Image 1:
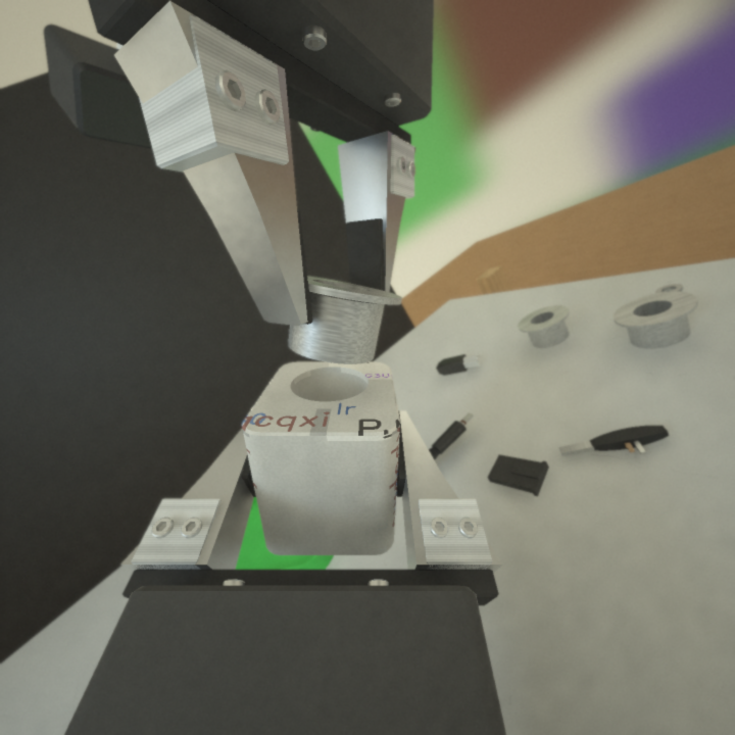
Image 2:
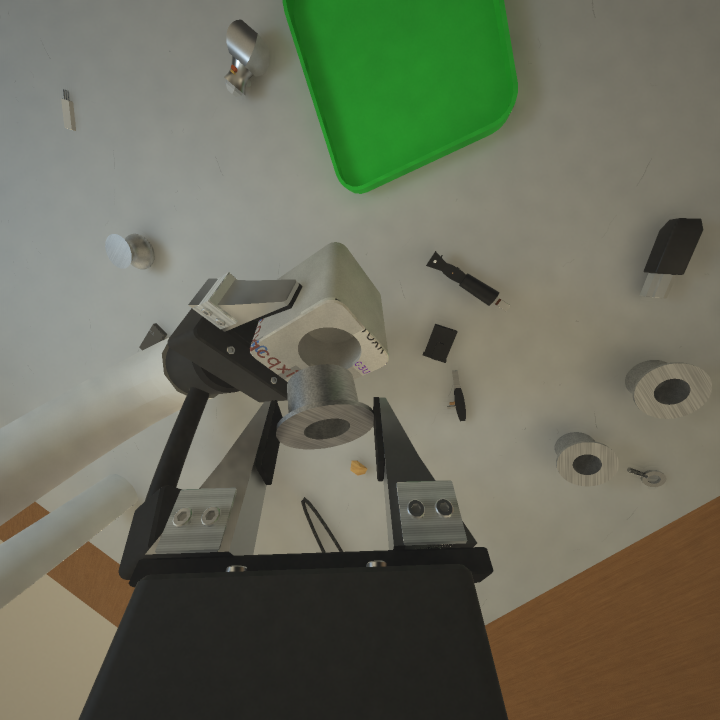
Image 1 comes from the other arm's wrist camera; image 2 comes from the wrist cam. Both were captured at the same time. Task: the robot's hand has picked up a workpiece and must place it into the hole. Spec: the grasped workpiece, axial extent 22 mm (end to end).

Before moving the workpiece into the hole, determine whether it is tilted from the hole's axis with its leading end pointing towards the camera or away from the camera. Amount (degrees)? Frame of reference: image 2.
towards, 5°

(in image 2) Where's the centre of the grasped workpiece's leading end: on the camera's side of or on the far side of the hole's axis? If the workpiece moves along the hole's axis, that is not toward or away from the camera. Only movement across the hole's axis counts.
far side

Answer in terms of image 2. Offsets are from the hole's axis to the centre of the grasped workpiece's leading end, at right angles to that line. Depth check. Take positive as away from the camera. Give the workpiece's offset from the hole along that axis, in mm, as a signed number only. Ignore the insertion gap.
+5.6

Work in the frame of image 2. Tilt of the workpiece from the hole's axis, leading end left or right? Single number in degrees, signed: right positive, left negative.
-11

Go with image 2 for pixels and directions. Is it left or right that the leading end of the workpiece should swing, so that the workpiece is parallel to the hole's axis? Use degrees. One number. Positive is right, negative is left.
11

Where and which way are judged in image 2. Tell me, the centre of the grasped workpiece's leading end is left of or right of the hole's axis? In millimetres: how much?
left, 3.1 mm

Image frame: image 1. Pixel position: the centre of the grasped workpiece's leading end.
(331, 349)

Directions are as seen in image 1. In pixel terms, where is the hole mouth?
(330, 382)

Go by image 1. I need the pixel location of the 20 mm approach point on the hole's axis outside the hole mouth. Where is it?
(327, 333)

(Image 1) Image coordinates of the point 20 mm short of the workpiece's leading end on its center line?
(340, 292)

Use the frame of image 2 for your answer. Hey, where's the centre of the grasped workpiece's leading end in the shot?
(320, 384)

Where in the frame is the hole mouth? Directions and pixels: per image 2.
(329, 351)

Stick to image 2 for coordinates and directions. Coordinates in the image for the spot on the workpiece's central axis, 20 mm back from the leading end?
(326, 424)

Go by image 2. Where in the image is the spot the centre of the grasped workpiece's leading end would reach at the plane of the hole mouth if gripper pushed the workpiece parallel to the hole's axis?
(323, 358)

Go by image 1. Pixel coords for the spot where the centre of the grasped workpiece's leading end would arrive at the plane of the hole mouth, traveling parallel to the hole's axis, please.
(333, 389)
